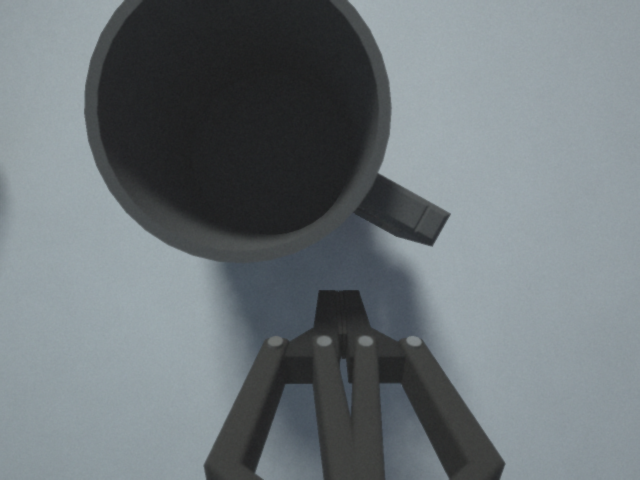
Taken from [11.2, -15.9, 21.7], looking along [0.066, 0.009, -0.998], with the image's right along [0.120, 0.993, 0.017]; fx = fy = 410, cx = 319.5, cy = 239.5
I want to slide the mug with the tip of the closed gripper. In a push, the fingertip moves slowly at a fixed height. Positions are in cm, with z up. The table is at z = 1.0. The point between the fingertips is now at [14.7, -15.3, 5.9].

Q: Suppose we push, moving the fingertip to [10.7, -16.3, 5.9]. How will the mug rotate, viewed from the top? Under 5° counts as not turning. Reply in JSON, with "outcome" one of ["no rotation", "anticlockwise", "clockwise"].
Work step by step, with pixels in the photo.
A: The push goes from [338, 302] to [299, 202].
In the photo, it goes mostly up.
The center of mass is at [275, 150]. Projected to the push's height, it's at [272, 146].
The push's line passes through the center of mass.
Pushing up, through the center of mass, slides it with almost no turn.
Answer: {"outcome": "no rotation"}
